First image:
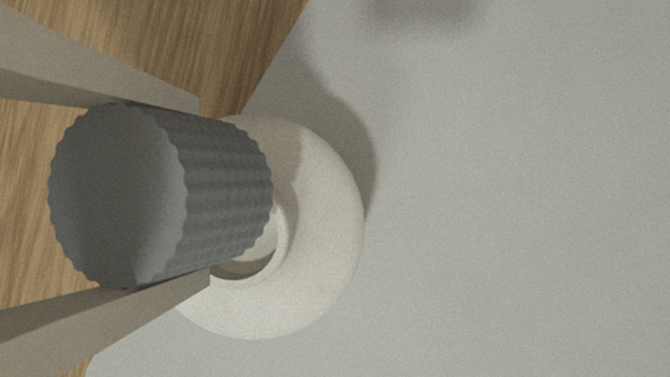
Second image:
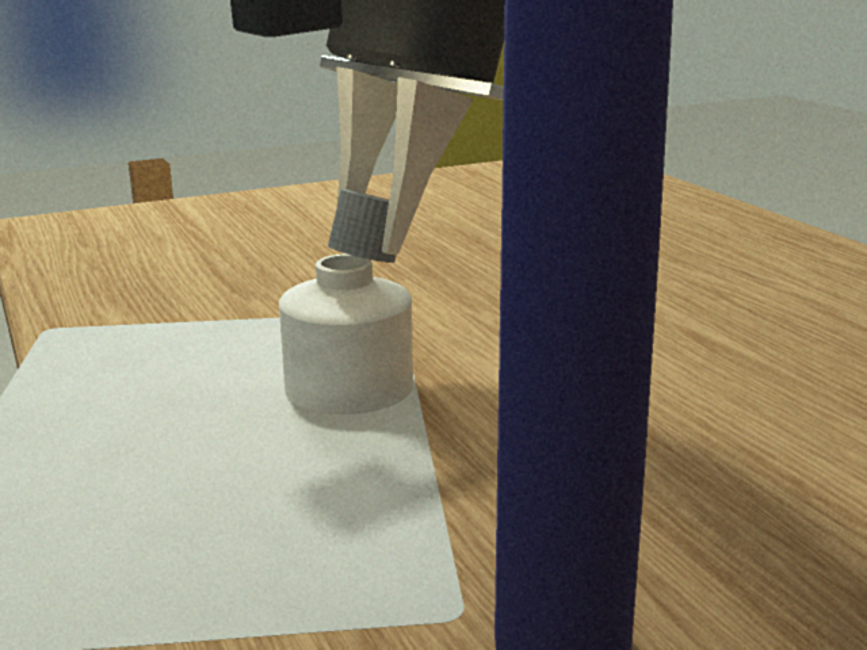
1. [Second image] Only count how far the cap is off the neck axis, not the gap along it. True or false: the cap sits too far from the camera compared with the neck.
False
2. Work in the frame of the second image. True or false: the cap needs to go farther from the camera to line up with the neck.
True
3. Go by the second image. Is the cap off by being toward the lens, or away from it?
Toward the lens, 8 mm.
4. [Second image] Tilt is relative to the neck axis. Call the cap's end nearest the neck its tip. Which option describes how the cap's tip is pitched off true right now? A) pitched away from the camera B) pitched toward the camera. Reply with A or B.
B
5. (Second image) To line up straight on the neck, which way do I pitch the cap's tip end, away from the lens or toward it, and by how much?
Away from the lens, 12°
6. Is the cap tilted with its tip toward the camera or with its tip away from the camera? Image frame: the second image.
It's tilted 12° with its tip toward the camera.
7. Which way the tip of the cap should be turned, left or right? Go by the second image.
It should be turned to the right.
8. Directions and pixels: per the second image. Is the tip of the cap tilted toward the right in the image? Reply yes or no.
no
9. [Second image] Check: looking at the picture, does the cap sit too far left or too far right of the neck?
Too far right
